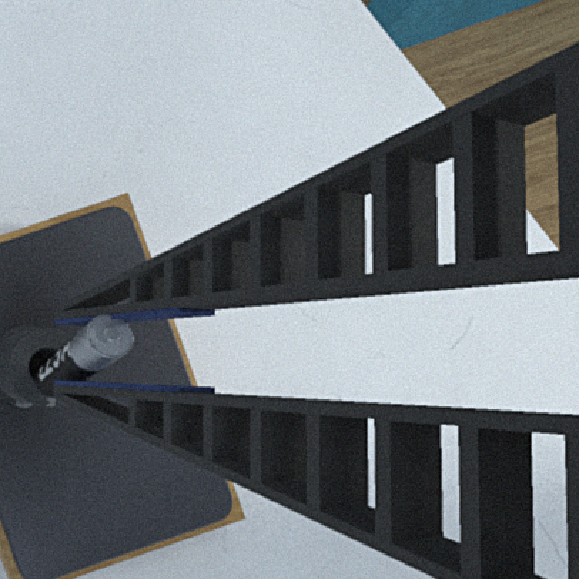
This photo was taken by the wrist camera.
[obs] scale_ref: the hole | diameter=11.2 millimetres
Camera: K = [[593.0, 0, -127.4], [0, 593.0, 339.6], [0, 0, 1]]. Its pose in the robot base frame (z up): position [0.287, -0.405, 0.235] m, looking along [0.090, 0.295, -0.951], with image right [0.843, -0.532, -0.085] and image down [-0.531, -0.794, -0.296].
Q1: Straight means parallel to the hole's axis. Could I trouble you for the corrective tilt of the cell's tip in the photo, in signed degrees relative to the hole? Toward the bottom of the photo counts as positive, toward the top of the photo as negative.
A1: -15°
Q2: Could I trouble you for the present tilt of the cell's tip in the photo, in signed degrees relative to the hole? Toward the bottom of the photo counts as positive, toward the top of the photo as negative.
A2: +15°
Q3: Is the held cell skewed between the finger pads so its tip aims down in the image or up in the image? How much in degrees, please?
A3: down, 15 degrees
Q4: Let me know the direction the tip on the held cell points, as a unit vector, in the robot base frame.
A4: [-0.09, 0.05, -1.00]
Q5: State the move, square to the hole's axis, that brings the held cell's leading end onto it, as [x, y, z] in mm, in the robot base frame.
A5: [2.0, 3.5, 1.1]
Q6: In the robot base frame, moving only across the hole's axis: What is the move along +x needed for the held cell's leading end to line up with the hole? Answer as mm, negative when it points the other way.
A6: 2
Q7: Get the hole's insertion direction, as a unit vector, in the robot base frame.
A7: [0.07, 0.26, -0.96]
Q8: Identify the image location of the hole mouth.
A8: x=46, y=366
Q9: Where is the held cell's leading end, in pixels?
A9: x=52, y=381
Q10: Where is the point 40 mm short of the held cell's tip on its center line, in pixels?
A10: x=103, y=340
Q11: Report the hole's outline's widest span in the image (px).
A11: 37 px
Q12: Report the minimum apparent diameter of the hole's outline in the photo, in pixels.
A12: 36 px
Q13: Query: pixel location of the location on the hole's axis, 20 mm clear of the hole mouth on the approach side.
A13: x=68, y=367
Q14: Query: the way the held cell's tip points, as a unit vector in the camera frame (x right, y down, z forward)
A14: [-0.01, 0.30, 0.95]
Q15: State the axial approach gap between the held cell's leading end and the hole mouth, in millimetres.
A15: 4 mm
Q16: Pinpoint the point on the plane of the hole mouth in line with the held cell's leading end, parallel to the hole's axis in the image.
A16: x=47, y=380
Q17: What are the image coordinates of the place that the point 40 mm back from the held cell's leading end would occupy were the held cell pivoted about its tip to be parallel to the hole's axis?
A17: x=104, y=386
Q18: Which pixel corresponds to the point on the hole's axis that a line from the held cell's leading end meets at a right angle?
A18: x=51, y=366
